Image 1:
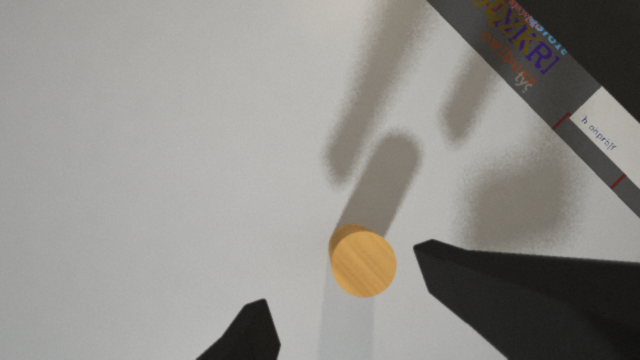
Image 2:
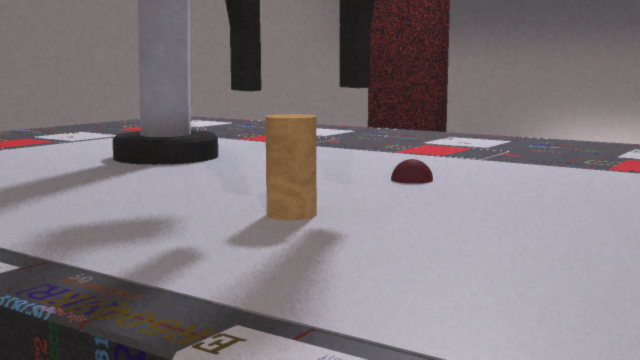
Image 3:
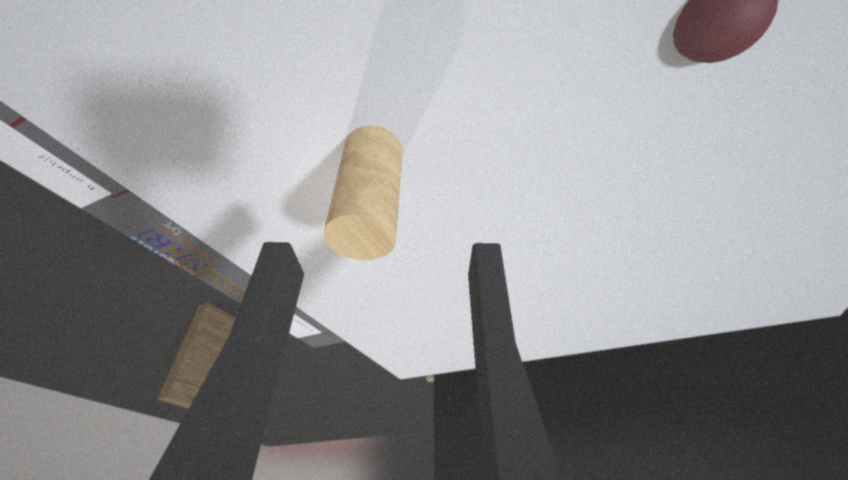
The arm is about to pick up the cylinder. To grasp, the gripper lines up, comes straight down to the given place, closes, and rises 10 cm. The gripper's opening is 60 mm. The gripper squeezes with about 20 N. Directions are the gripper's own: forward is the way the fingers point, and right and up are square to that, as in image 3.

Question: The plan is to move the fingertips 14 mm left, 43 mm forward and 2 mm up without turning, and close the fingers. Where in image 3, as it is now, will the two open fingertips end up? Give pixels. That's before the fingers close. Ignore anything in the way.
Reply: (287, 173) and (430, 173)

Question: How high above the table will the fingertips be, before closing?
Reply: 26 mm

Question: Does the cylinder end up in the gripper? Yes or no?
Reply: Yes
